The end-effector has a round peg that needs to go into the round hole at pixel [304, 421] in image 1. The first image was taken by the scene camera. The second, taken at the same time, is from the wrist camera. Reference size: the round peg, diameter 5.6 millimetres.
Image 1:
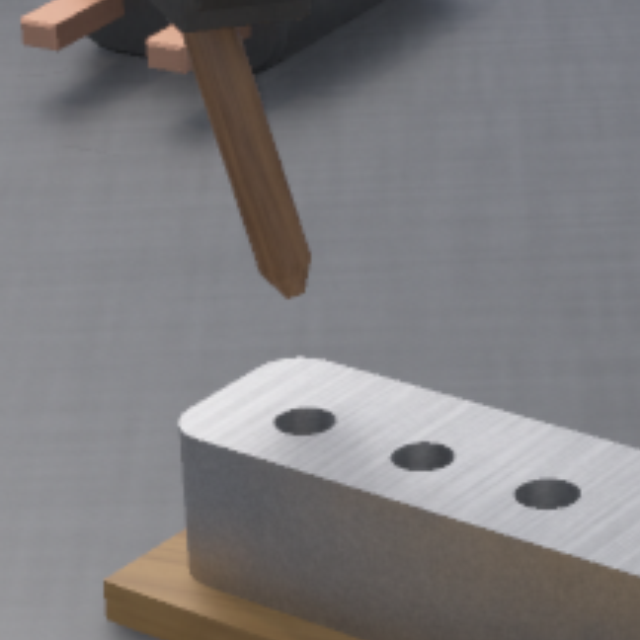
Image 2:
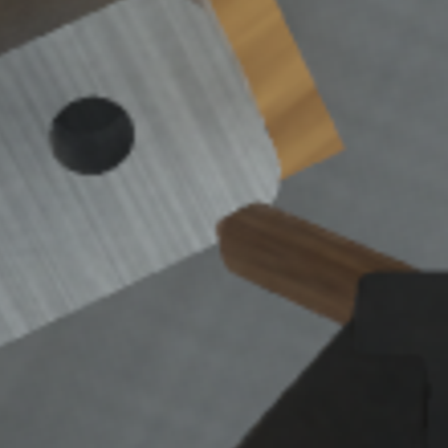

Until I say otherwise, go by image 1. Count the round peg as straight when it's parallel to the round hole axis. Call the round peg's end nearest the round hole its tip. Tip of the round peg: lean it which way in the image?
Left
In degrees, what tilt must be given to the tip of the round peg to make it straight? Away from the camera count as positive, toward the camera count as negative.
+23°
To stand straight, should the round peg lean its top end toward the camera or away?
toward
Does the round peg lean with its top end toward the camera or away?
away
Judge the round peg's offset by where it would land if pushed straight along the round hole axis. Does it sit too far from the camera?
Yes.
